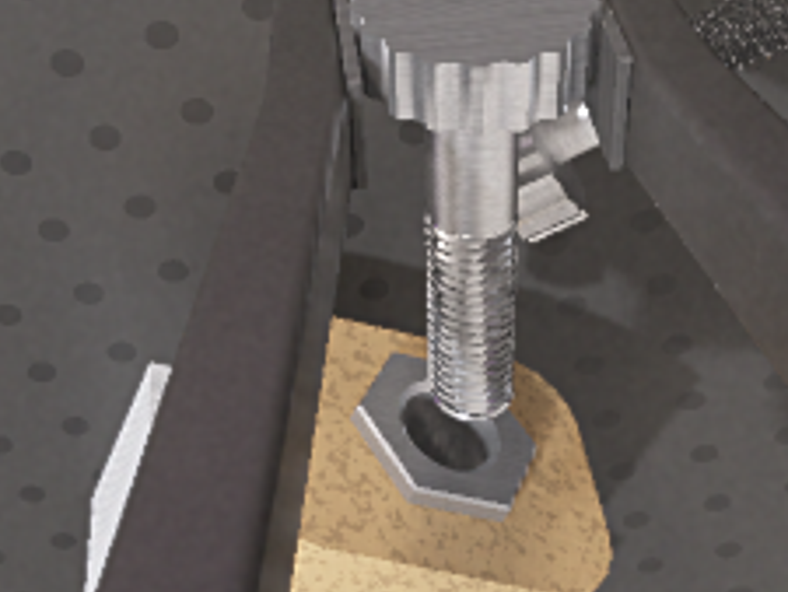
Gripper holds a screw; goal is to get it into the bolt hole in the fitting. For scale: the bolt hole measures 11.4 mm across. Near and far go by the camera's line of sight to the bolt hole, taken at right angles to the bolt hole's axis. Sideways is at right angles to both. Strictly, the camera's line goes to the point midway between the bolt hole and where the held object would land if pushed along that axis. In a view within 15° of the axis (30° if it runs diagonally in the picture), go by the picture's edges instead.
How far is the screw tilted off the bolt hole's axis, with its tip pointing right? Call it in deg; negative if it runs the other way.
20
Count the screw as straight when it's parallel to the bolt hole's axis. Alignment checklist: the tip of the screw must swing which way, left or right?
left
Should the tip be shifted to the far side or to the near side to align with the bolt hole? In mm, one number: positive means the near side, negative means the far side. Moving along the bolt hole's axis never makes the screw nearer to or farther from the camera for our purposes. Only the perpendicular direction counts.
0
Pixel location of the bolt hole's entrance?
[449, 425]
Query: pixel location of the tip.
[471, 389]
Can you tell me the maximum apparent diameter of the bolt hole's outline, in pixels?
99
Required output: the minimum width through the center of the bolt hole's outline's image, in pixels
64
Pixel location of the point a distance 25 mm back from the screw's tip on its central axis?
[471, 235]
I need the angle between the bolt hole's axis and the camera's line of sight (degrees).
47
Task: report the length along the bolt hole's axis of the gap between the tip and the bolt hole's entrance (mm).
7
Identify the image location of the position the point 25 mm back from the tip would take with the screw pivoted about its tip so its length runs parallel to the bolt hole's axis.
[562, 241]
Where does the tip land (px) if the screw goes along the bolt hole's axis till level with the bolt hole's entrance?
[449, 424]
